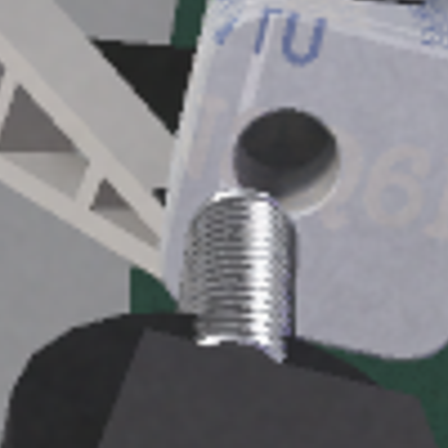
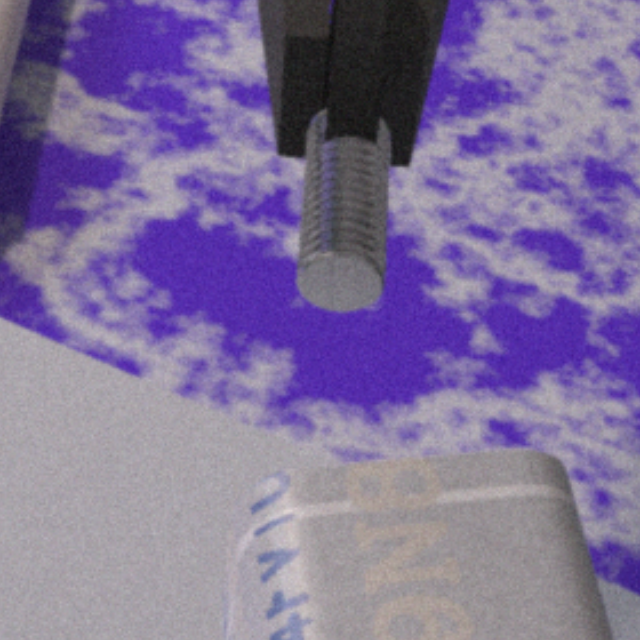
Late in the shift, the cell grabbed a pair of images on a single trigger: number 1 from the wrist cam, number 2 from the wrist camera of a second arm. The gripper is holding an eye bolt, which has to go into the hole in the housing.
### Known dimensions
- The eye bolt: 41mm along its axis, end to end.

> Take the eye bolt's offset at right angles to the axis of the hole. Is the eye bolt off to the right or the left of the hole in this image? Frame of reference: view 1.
The left
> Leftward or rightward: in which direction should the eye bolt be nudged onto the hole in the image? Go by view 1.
Rightward
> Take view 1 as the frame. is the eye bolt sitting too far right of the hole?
no
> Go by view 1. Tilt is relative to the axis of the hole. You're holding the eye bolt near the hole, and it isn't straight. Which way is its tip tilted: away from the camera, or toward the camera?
toward
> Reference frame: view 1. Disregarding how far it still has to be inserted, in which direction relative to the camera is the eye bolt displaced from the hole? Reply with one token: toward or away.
toward
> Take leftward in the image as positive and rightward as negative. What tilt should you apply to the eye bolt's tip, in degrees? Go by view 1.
3°
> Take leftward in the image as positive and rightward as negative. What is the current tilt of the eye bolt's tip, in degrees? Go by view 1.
-3°
